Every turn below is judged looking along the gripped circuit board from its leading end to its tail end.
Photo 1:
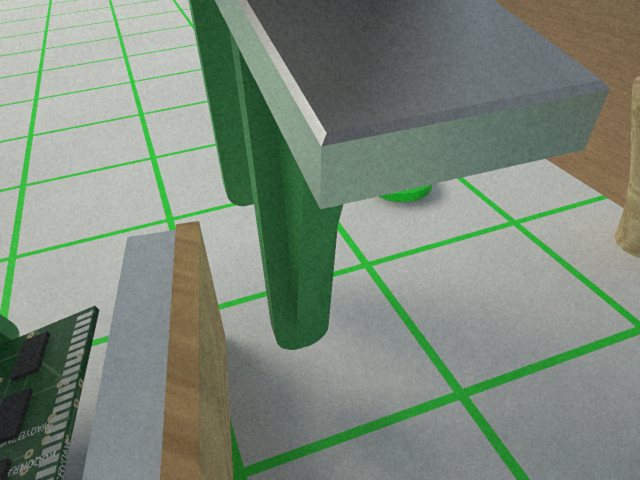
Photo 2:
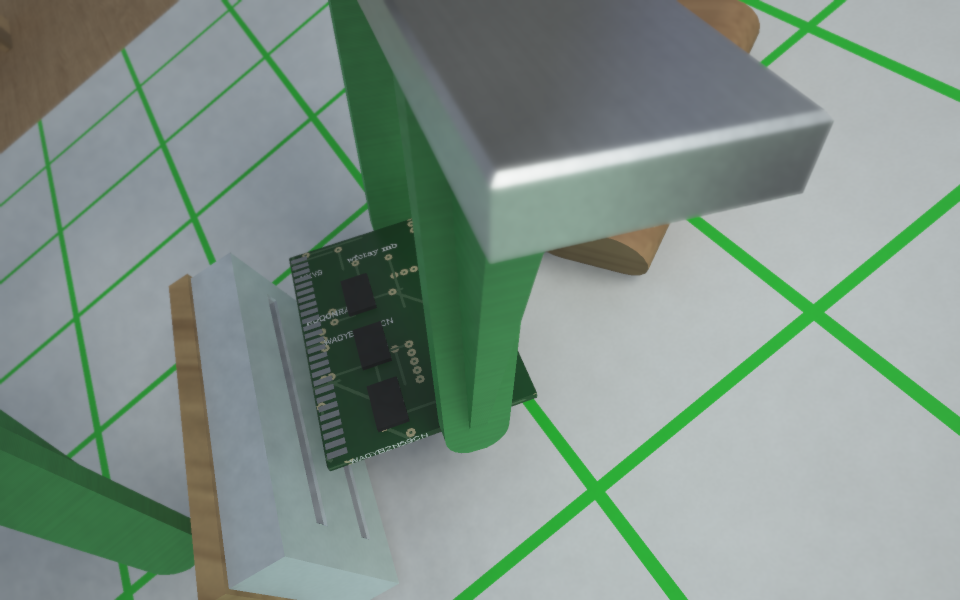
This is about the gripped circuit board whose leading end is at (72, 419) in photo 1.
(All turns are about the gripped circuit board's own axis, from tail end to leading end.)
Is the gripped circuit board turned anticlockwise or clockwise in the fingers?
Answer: Clockwise
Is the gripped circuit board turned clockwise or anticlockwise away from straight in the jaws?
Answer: Clockwise
